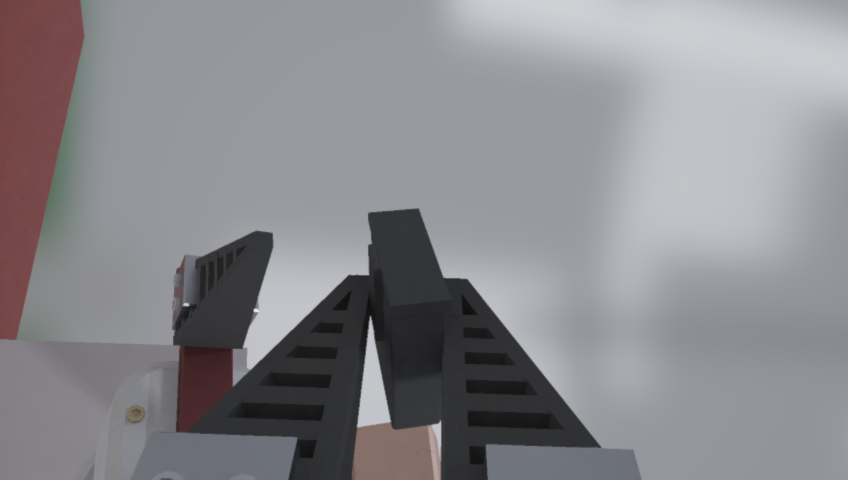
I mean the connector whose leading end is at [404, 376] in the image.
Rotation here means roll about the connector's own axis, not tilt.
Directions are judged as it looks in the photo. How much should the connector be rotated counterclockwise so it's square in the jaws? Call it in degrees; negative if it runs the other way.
-13
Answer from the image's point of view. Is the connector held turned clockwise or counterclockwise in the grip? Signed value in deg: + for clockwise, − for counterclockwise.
-13
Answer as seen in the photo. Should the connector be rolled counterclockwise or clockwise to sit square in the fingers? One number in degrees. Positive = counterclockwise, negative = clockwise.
-13
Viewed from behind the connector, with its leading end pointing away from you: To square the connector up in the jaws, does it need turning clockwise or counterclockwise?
Clockwise
